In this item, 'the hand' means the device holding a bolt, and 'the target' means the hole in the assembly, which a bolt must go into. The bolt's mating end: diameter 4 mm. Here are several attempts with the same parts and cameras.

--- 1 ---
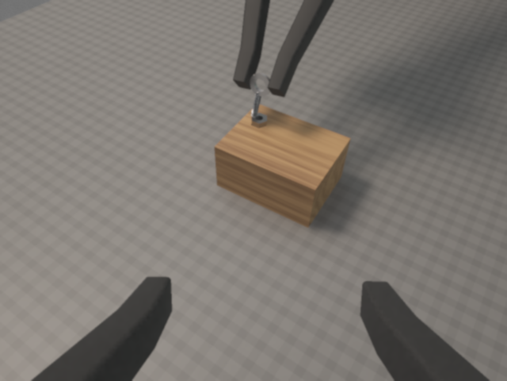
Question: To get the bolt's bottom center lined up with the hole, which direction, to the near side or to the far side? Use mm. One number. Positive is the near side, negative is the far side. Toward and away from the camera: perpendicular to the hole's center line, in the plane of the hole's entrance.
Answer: 2
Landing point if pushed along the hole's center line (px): (254, 116)

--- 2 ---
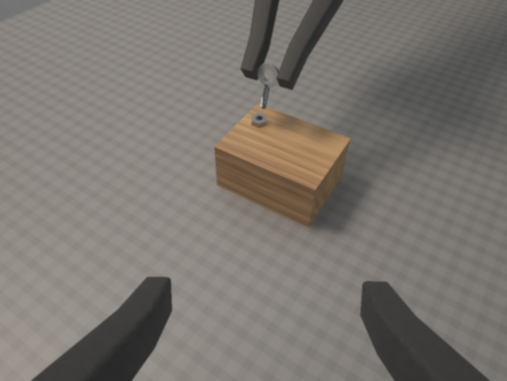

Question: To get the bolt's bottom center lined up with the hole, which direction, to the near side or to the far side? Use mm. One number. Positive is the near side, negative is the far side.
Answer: -1
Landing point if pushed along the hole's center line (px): (262, 119)

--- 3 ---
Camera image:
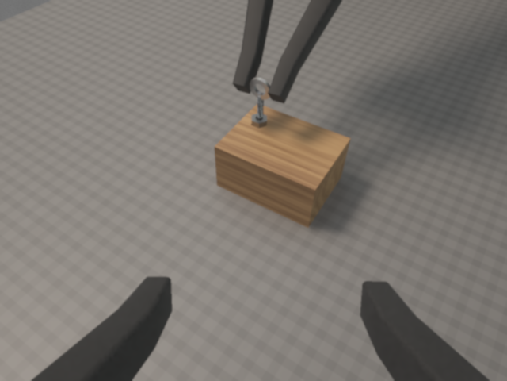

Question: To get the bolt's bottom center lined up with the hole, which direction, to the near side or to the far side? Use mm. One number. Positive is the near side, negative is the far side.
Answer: -1
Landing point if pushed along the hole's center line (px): (260, 118)

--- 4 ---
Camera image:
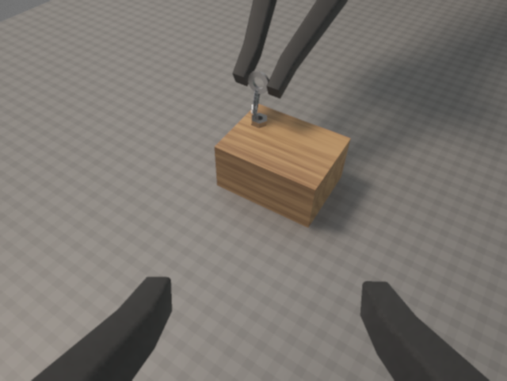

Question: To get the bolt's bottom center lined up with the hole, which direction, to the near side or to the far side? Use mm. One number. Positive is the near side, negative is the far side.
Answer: 5
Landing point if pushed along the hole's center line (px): (254, 113)

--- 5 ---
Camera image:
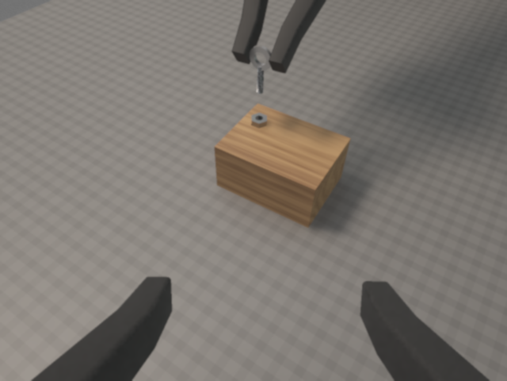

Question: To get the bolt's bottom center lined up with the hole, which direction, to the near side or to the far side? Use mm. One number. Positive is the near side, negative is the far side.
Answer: 0
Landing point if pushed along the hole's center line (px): (259, 118)
